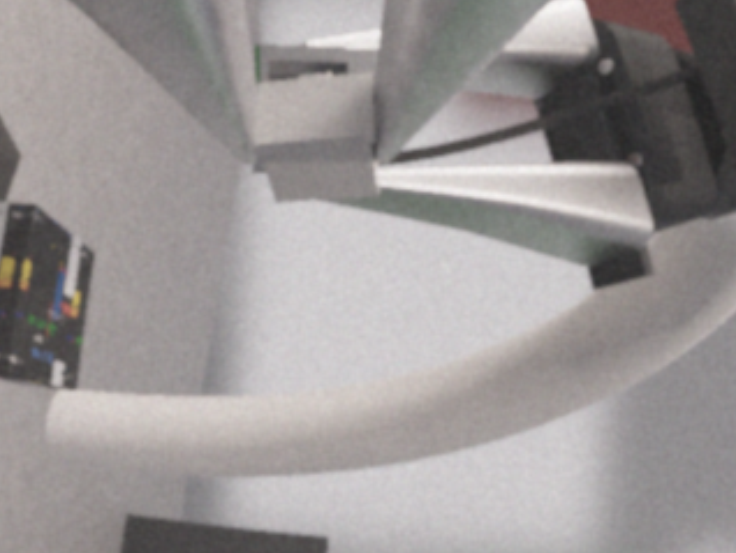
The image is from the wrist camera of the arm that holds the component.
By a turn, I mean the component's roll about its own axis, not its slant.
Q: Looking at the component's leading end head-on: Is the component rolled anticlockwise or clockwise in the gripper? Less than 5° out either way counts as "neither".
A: neither
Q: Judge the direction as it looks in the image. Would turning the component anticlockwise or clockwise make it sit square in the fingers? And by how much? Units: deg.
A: Anticlockwise, 2°
